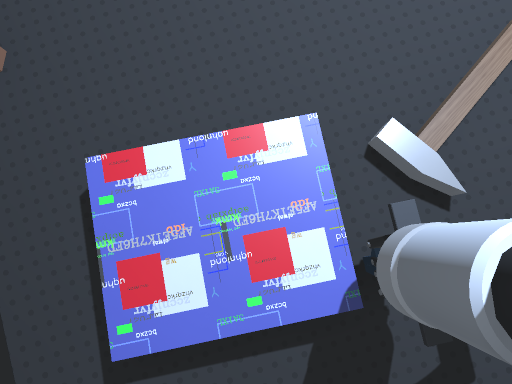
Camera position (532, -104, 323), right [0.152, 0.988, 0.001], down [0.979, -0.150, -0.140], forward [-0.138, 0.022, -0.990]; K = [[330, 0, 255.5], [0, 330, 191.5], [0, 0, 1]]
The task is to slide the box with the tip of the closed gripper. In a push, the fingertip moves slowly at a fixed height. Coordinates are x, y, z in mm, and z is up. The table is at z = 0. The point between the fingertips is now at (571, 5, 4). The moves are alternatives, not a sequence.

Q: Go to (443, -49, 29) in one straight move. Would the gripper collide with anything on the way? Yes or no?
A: Yes

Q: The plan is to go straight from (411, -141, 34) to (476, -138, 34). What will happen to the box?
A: It slides along with almost no turn.

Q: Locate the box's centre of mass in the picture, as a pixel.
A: (222, 231)

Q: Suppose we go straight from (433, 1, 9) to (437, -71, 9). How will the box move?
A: It slides, and turns counterclockwise by about 10° (seen from above).

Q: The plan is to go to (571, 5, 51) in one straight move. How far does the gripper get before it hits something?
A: All the way

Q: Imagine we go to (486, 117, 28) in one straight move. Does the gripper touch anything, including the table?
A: Yes
